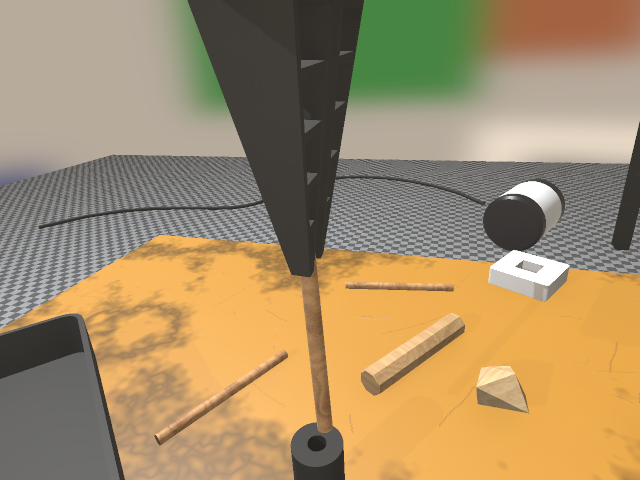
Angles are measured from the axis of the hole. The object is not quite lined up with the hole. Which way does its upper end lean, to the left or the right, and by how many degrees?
To the left, 2°

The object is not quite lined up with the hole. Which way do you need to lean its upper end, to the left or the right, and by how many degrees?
To the right, 2°

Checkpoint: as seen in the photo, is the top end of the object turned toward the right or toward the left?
left

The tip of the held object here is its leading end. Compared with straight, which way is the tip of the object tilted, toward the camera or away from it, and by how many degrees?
Toward the camera, 6°

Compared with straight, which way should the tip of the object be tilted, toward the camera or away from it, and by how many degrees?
Away from the camera, 6°

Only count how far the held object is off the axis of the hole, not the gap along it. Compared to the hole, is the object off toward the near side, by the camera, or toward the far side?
Toward the near side, 1.6 mm.

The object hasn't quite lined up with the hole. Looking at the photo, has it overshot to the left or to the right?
It has overshot to the right.
